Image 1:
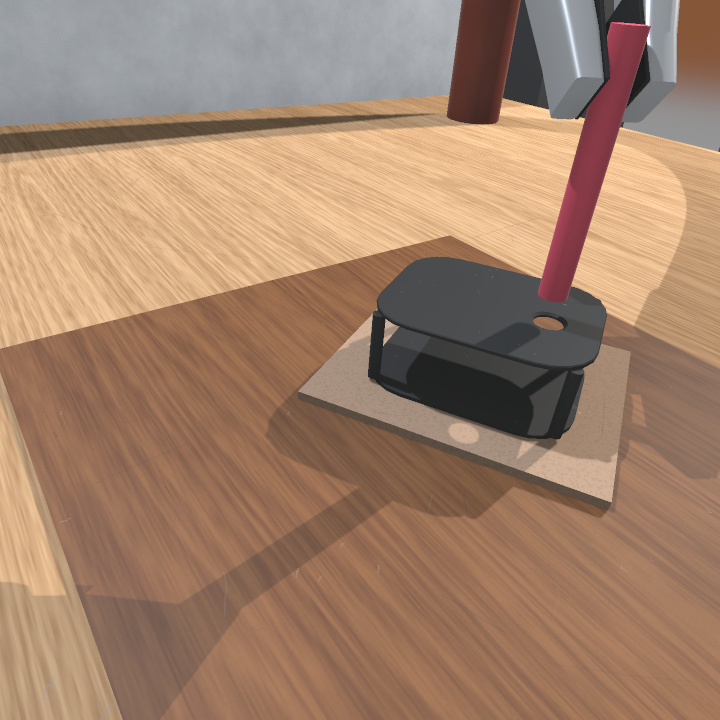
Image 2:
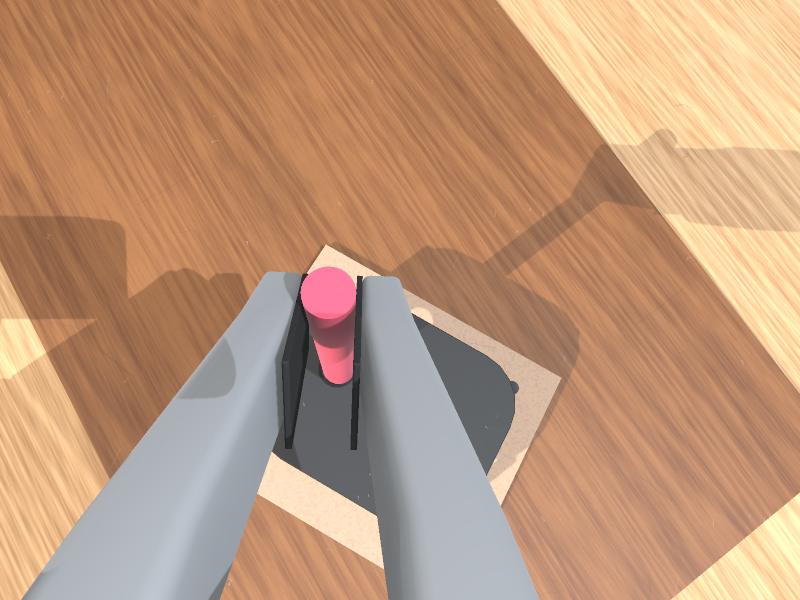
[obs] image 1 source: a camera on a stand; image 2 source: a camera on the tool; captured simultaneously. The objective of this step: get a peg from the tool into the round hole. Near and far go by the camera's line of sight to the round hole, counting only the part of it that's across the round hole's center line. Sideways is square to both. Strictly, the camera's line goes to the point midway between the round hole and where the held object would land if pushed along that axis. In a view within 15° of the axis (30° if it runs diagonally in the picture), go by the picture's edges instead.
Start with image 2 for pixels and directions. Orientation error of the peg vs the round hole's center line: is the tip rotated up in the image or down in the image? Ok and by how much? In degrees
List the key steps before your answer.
Tip at [338, 368]
50 mm back along its center line: [334, 334]
If it were straight, that would be at [333, 336]
The difference has a component of 1.5 px up in the image
At about 3.87 px/mm, that's 1.5 / 3.87 = 0.4 mm
Its tail end leans asin(0.4 / 50) = 0° that way
=> 0 degrees
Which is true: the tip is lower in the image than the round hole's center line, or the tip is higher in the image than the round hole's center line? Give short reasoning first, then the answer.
Tip at [338, 368], round hole at [337, 368]
Gap along the axis ≈ 9.9 mm
Pushed straight in, it lands at [339, 372]
Its miss has a component of 4.5 px down in the image
Scale that way ≈ 2.81 px/mm
Offset = 4.5 / 2.81 = 1.6 mm
=> Lower
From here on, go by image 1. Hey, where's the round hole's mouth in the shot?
[549, 320]
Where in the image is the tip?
[552, 295]
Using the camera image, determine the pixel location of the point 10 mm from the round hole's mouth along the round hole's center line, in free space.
[556, 297]
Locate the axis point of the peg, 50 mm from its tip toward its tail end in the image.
[592, 155]
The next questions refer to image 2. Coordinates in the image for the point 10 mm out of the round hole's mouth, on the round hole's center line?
[336, 363]
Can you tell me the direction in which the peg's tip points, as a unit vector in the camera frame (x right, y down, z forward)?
[-0.10, 0.28, 0.96]
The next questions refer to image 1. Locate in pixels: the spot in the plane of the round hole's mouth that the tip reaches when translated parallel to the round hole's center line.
[545, 318]
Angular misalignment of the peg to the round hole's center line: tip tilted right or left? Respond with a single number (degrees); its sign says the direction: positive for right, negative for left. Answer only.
0
